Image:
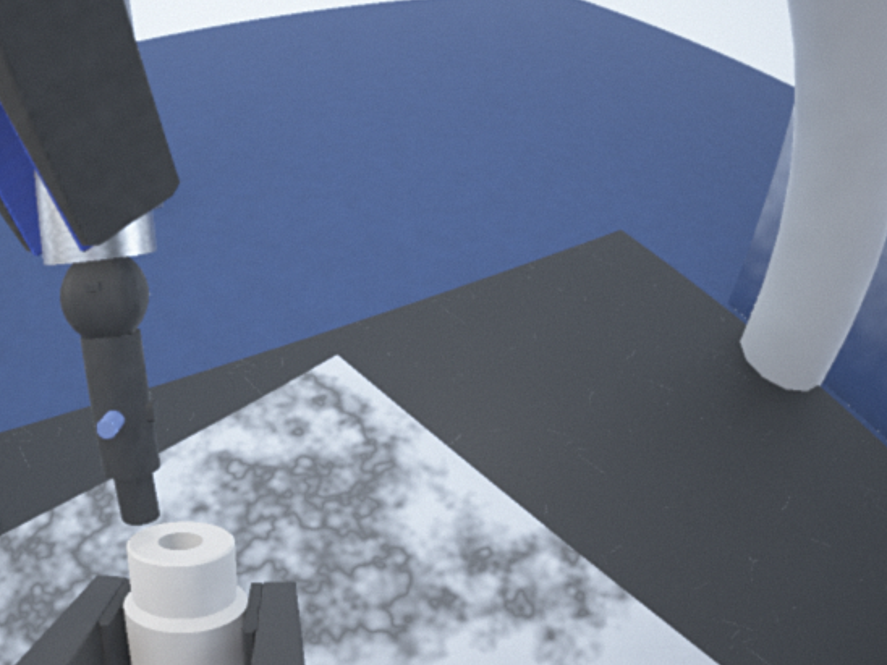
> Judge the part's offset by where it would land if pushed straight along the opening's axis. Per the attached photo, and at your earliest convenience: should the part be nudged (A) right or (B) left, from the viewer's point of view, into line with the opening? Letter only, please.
A
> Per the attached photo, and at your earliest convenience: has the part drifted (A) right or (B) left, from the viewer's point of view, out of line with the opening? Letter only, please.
B
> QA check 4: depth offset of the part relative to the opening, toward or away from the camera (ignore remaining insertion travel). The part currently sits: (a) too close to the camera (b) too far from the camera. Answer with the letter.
b
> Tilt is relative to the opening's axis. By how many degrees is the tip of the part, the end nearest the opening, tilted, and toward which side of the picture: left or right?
6° to the right
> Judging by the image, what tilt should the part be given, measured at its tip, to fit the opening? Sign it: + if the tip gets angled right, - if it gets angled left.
-6°
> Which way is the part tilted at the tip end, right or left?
Right
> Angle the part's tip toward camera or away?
toward
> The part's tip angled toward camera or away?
away
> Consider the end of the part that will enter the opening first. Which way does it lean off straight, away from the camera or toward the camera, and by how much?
Away from the camera, 3°
